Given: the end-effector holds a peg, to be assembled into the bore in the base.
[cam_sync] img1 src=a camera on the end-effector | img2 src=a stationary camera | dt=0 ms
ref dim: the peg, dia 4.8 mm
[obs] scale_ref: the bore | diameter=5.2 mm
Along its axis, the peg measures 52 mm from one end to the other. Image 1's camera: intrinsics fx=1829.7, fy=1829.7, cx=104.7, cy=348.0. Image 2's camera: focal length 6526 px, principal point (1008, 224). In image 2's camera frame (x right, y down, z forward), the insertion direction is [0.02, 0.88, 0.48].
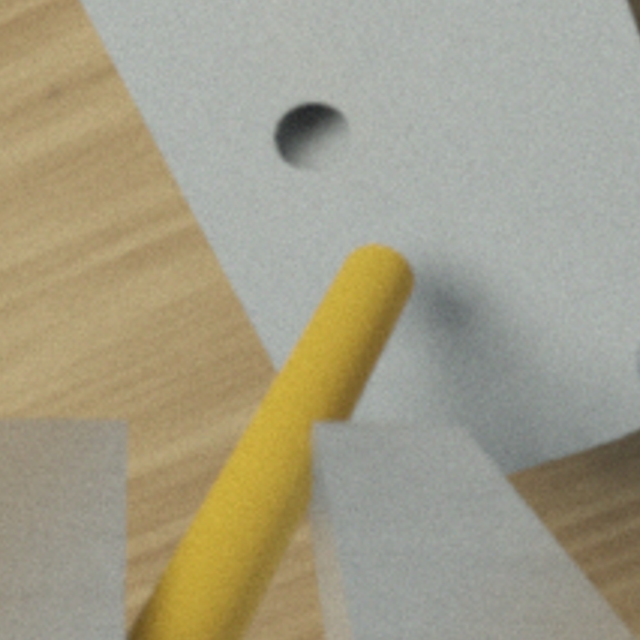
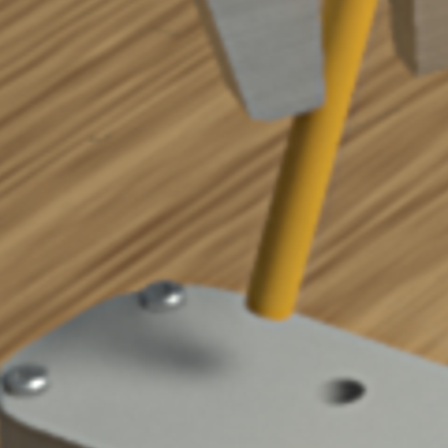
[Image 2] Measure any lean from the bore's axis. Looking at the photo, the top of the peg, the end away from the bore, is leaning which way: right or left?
right
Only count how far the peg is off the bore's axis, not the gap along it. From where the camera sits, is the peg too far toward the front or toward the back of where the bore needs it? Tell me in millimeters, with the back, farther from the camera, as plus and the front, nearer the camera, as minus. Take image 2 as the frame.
+4 mm
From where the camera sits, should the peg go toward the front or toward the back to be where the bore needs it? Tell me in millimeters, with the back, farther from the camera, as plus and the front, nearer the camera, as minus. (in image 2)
-4 mm
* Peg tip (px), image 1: (377, 278)
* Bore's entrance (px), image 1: (312, 137)
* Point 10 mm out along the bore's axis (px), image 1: (317, 212)
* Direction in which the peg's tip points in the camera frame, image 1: [0.34, -0.44, 0.83]
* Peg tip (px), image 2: (267, 307)
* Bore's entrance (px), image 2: (338, 391)
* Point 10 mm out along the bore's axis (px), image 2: (332, 302)
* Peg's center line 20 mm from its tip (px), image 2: (316, 129)
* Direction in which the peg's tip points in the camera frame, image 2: [-0.28, 0.86, 0.42]
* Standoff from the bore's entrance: 0.8 cm
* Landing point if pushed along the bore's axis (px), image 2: (273, 376)
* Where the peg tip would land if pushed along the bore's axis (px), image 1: (370, 218)
